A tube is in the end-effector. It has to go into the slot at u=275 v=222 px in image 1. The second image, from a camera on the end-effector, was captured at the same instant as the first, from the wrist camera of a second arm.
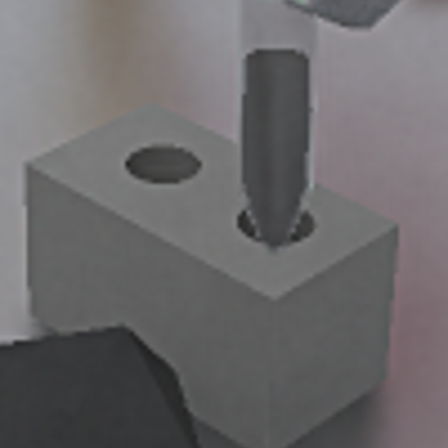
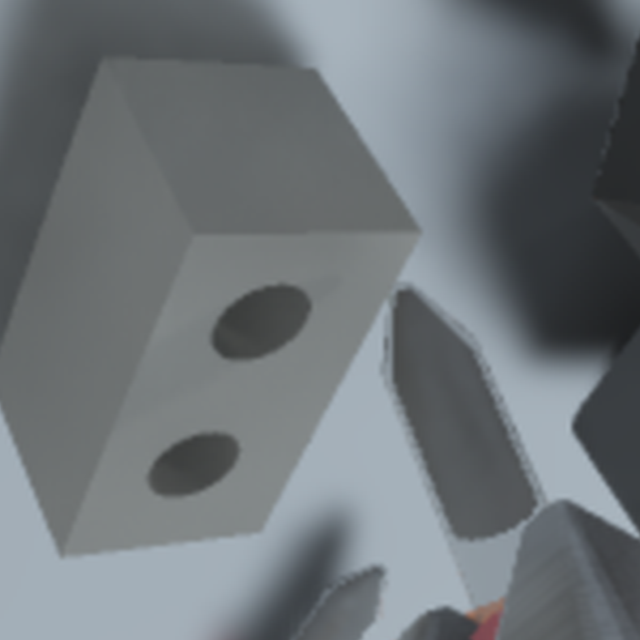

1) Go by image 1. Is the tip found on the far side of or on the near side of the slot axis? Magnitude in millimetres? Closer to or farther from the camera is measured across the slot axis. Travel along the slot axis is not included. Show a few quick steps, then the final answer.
Image 1: tip at (273, 250), slot at (275, 222)
Image 2: tip at (401, 288), slot at (261, 323)
Let g be the gap along the axis, d the offset away from image 1's camera, and s the offset to the right in image 1
s ≈ -0.1 mm
In image 1 it looks -3.4 mm out along the axis: 0.84 g + 0.54 d = -3.4
In image 2 it looks 13.0 mm across the axis (right is positive): -1.0 d - 0.02 s = 13.0
Solving: g = 4.3 mm, d = -13.0 mm
So: 13.0 mm to the near side
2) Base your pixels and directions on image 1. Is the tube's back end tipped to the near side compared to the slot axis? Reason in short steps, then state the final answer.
Tip at (273, 250)
30 mm back along its center line: (277, 20)
If it were straight, that would be at (284, 34)
The difference has a component of 16.2 px to the far side
At about 3.9 px/mm, that's 16.2 / 3.9 = 4.2 mm
Its back end leans asin(4.2 / 30) = 8° that way, so its tip points to the near side
So: No
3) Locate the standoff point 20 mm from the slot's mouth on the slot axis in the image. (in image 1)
(282, 88)
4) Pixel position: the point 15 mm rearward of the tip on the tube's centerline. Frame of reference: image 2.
(455, 420)
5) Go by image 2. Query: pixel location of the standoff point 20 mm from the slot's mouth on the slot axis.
(350, 486)
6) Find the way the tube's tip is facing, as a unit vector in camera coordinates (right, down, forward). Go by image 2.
[-0.36, -0.78, 0.51]
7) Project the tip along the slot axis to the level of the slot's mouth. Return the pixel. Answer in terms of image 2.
(381, 257)
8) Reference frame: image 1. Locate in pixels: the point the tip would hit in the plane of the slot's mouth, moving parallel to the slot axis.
(272, 278)
